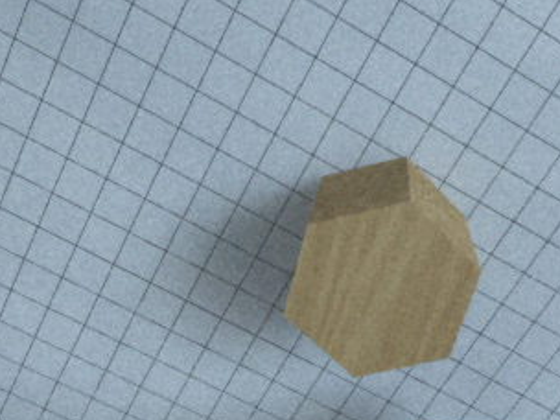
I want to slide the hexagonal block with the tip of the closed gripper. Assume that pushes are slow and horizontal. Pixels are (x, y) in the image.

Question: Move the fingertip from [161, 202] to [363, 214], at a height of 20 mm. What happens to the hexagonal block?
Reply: It slides, and turns clockwise by about 20° (seen from above).
